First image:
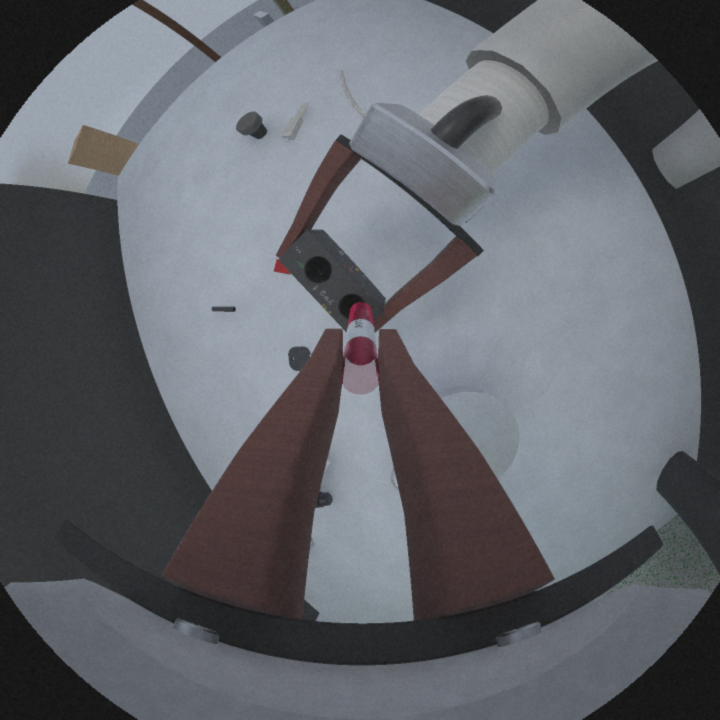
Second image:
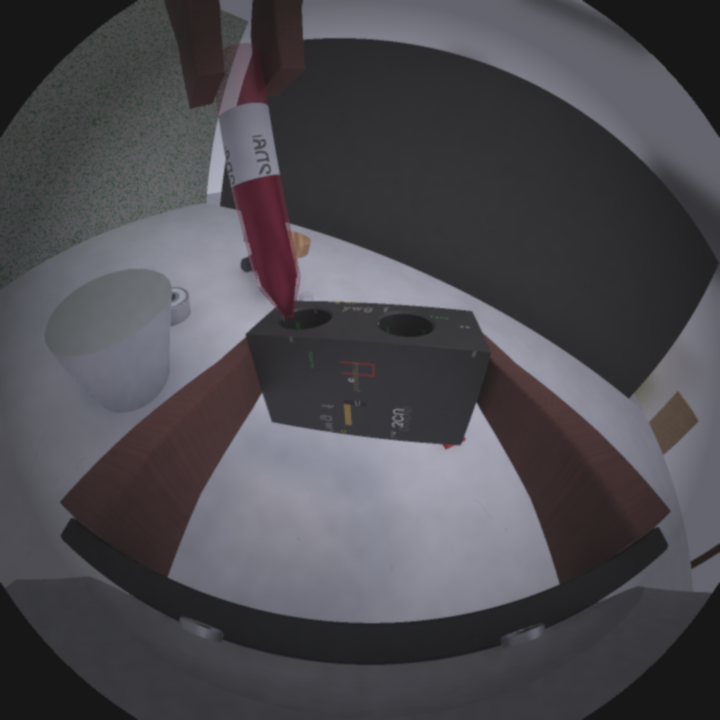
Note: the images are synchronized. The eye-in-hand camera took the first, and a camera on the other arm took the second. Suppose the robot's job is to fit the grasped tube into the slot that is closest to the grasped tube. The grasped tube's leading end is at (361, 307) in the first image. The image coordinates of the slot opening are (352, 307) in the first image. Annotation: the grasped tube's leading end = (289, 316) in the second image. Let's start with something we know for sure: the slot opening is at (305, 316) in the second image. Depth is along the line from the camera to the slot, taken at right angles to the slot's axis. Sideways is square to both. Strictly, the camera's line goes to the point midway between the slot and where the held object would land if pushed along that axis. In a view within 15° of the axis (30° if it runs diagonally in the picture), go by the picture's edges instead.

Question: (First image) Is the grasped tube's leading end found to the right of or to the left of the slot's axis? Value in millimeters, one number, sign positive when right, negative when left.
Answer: 4.9
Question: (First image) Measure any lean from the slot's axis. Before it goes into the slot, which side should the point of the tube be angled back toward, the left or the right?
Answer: It should be angled back toward the right.
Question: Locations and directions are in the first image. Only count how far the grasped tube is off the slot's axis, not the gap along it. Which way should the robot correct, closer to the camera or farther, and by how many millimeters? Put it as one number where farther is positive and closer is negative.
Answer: +3.5 mm
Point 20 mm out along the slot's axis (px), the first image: (346, 317)
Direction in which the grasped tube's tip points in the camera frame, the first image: [0.01, -0.47, 0.88]
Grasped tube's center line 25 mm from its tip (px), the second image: (268, 238)
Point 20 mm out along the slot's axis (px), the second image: (298, 256)
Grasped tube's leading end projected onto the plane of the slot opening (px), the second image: (290, 323)
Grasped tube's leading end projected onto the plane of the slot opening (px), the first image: (361, 306)
